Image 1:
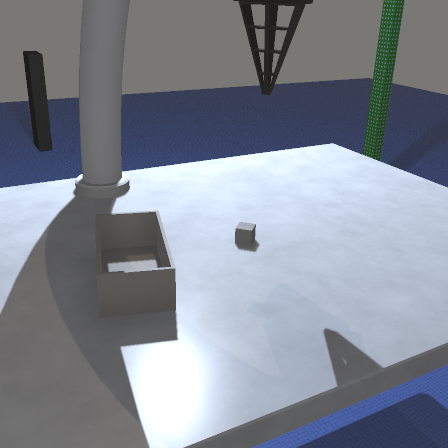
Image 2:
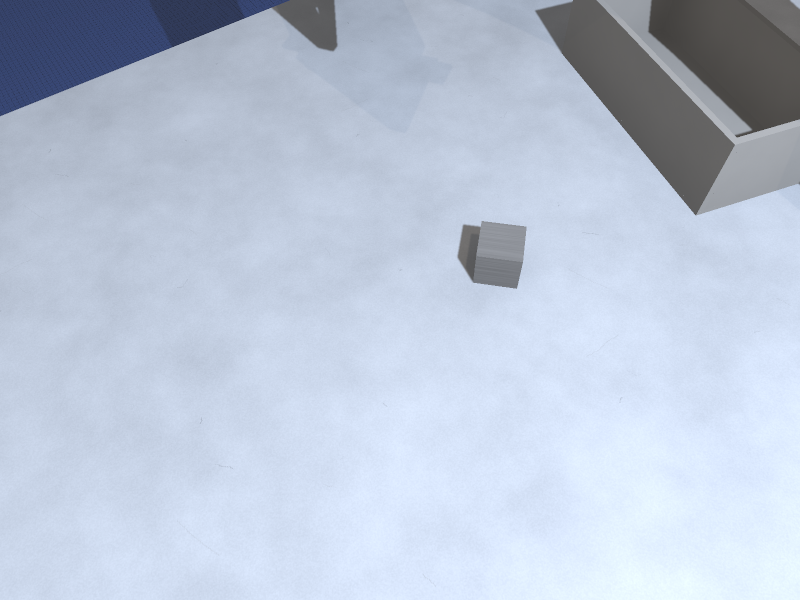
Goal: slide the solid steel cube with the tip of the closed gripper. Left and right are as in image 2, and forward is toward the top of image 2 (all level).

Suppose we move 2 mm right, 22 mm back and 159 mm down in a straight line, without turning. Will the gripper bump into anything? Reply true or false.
false
